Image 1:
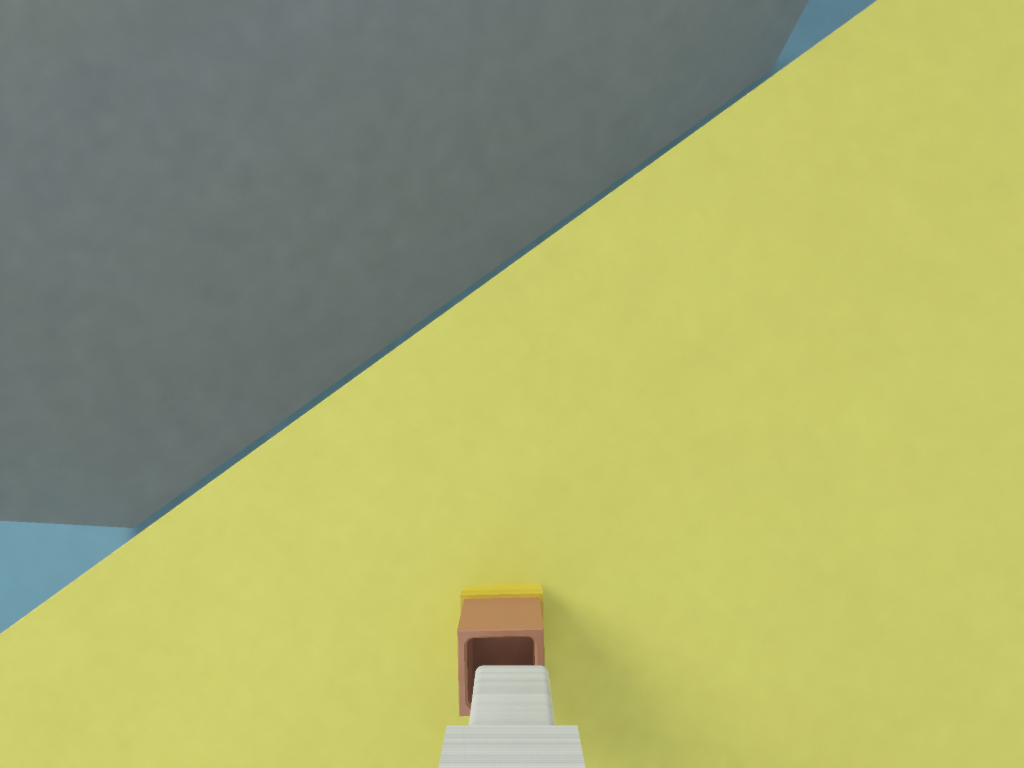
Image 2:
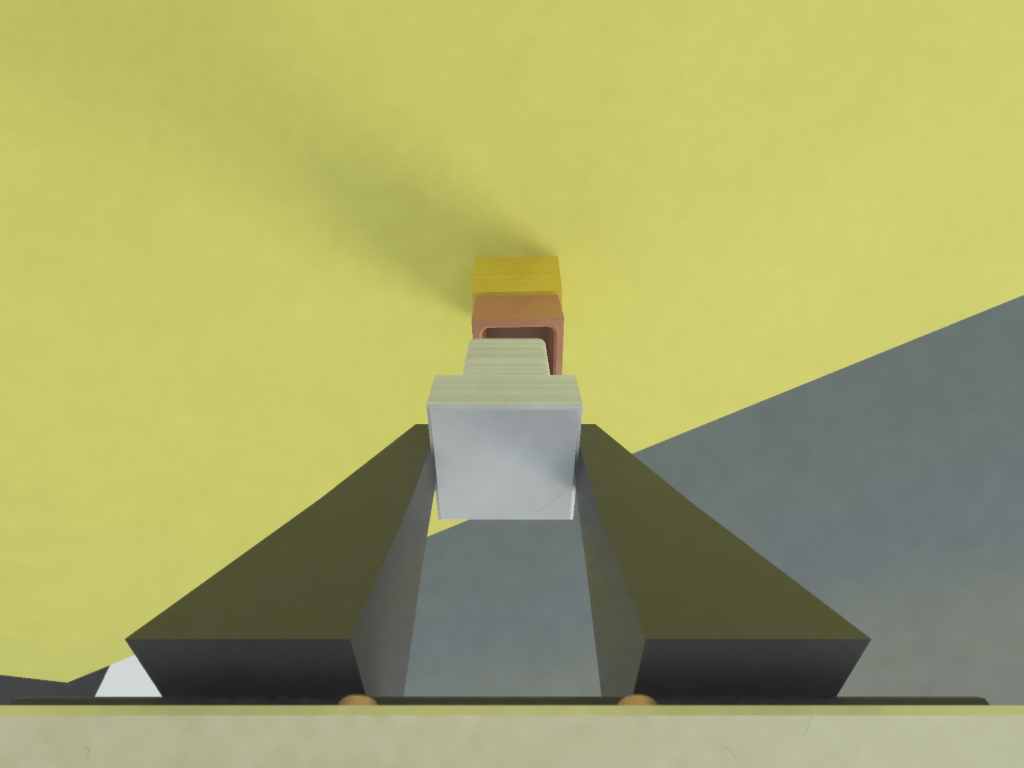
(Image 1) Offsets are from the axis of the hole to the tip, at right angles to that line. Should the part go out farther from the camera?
No
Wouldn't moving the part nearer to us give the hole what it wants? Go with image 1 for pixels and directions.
Yes
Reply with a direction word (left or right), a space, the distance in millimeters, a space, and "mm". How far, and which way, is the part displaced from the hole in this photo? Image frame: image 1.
right 4 mm
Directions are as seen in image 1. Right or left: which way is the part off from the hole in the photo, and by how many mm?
Right, 4 mm
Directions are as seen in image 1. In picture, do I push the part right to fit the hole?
No
